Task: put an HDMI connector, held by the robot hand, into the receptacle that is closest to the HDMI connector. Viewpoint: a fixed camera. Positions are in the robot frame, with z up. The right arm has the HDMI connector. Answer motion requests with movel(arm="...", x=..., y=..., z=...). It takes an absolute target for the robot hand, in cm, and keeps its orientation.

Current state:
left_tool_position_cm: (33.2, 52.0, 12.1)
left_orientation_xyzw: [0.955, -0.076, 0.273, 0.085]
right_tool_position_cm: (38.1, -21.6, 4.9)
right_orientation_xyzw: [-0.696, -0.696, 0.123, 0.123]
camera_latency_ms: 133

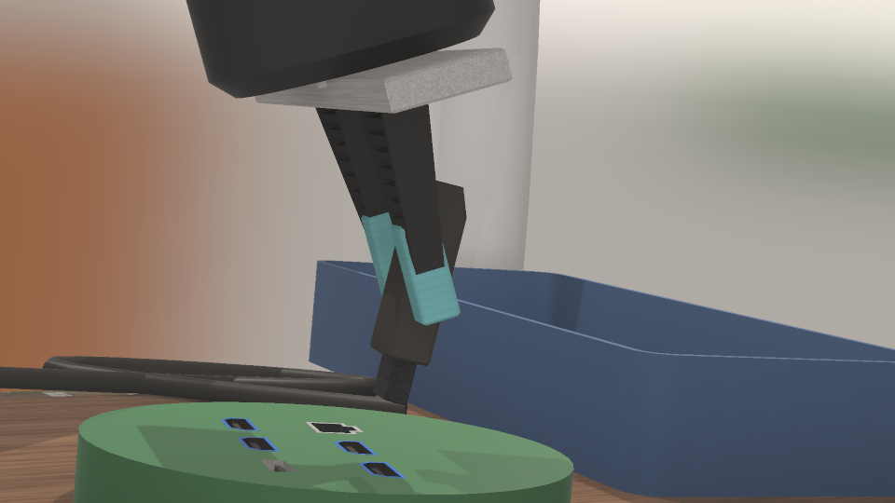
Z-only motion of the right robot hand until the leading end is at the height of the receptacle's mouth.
movel(arm="right", x=38.1, y=-21.6, z=3.5)
